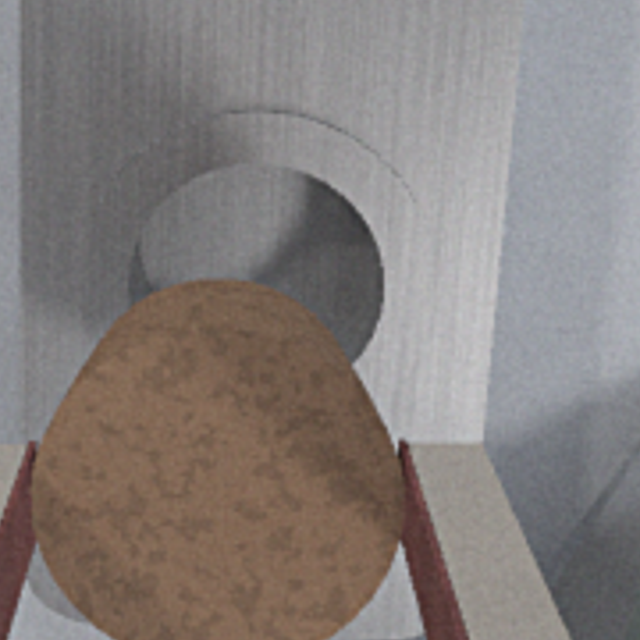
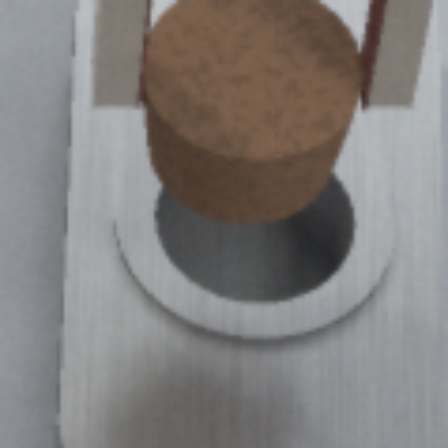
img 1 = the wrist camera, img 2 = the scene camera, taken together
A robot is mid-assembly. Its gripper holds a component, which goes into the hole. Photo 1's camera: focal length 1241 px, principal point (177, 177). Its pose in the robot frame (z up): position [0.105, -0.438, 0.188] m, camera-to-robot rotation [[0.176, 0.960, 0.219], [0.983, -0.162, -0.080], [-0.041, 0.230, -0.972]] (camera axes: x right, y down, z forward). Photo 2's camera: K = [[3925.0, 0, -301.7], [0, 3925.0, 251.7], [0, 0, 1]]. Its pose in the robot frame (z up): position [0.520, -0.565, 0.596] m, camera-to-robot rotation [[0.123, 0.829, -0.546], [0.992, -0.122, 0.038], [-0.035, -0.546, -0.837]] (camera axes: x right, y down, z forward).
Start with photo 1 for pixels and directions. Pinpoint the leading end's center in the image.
(218, 409)

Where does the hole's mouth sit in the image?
(256, 288)

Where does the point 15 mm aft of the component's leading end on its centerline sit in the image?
(217, 470)

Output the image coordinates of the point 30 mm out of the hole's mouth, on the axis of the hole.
(261, 374)

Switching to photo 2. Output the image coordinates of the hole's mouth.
(254, 219)

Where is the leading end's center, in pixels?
(241, 146)

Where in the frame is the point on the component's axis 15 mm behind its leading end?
(249, 94)

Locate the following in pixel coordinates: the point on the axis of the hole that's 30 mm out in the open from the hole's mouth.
(269, 119)

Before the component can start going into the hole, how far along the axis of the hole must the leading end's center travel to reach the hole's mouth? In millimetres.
28.8 mm

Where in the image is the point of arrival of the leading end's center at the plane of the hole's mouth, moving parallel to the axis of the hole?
(228, 242)

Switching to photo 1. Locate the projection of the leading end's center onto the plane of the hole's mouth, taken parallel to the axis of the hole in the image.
(220, 321)

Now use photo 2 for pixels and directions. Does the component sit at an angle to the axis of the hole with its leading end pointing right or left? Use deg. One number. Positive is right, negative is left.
0.0

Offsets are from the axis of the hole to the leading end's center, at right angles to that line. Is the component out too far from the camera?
No

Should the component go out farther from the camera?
Yes

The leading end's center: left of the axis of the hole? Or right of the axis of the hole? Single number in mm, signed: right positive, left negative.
-4.0

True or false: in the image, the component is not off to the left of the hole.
False

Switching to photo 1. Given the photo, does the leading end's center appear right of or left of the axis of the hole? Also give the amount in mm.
4.8 mm left

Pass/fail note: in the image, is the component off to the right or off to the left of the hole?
Off to the left
